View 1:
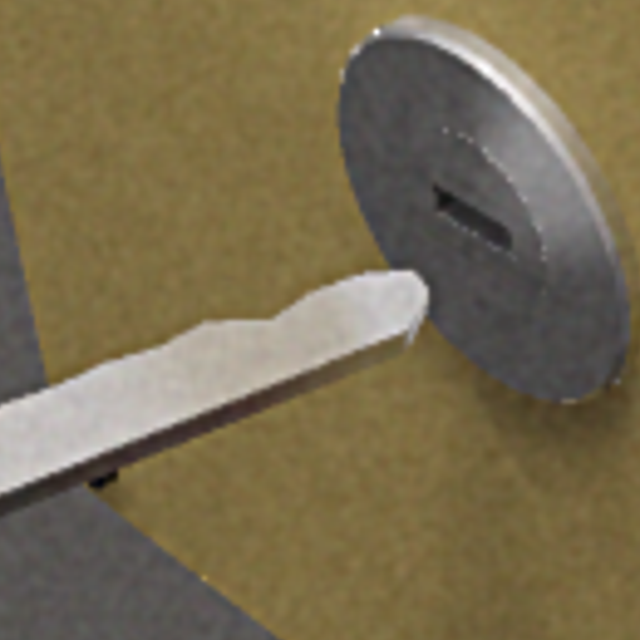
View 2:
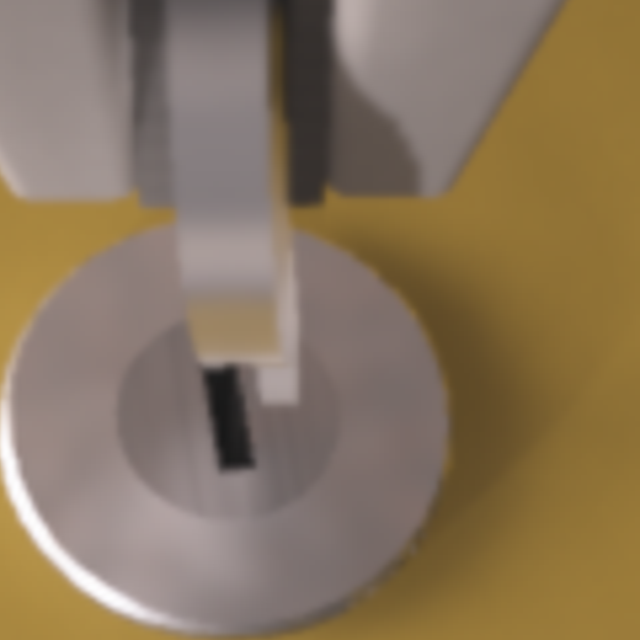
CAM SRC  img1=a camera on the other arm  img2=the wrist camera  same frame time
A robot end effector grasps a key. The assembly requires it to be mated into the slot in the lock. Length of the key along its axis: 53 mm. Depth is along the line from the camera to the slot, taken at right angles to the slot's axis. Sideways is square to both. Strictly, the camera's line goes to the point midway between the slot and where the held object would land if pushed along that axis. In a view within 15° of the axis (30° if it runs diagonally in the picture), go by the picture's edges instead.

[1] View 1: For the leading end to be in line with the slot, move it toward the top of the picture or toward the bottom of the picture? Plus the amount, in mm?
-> Up, 1.7 mm

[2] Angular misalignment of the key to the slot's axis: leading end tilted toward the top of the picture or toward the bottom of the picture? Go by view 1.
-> Down

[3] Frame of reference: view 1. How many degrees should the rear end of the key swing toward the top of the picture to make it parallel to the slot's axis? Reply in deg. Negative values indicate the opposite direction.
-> -11

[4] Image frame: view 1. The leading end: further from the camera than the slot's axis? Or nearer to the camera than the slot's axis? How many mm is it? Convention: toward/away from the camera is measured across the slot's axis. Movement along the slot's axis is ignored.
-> Further, 2.1 mm

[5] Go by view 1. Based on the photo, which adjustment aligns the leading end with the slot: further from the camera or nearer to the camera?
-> Nearer

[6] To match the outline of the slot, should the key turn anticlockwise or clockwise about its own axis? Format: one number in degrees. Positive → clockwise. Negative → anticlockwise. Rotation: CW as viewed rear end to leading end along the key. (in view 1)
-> -9
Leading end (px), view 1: (418, 291)
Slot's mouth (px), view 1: (473, 220)
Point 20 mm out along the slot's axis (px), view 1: (211, 394)
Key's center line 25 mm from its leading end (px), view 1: (38, 441)
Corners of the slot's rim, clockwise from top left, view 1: (434, 183), (510, 229), (514, 257), (437, 211)
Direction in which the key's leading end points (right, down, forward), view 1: [0.82, -0.25, 0.52]
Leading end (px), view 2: (281, 379)
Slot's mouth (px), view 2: (228, 415)
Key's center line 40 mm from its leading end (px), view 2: (240, 70)
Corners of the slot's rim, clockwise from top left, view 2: (200, 363), (237, 358), (256, 469), (218, 473)
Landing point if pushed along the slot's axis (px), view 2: (275, 414)
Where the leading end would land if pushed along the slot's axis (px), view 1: (474, 253)
